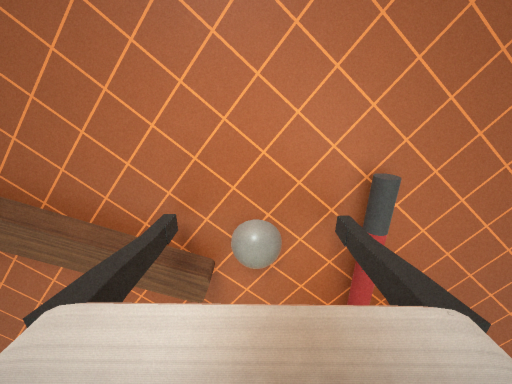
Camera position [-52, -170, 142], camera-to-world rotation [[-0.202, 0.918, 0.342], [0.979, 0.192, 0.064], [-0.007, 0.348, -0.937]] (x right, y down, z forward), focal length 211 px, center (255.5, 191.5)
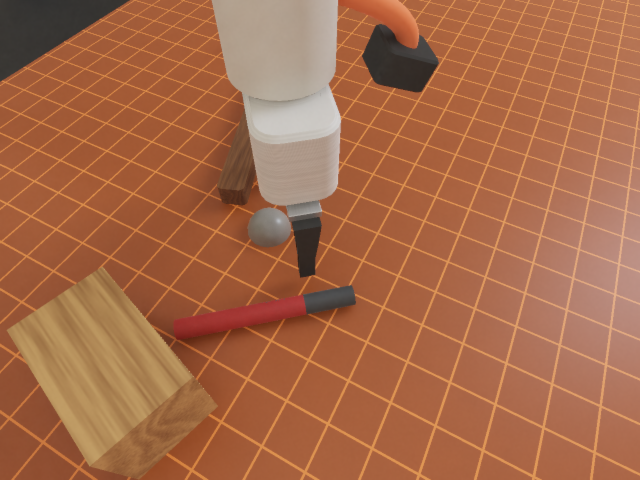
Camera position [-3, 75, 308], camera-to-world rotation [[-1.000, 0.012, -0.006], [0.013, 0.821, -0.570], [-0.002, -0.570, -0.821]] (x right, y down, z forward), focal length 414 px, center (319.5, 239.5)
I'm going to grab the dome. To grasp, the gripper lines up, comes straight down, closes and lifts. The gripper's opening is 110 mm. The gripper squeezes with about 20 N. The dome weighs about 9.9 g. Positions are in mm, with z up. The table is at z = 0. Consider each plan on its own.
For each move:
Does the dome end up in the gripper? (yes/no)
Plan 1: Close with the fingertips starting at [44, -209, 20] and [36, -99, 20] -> no
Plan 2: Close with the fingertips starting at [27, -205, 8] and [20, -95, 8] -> no
